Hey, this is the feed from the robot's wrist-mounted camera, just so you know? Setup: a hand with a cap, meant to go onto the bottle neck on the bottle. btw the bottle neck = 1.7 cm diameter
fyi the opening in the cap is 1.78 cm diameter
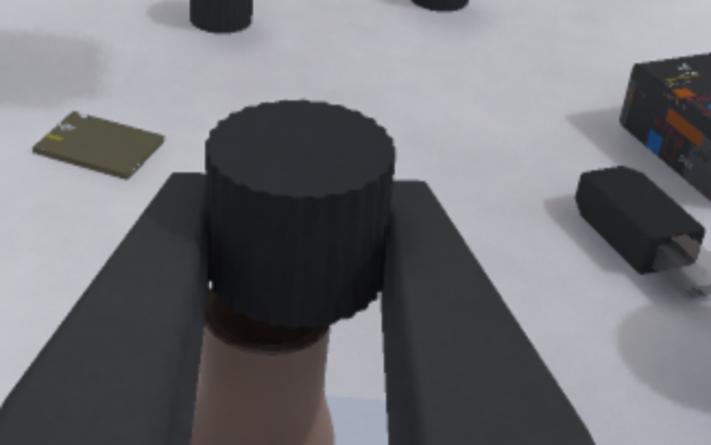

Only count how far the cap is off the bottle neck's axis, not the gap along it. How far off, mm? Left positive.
-3.3 mm
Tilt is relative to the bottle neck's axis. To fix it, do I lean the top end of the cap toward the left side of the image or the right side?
Right side
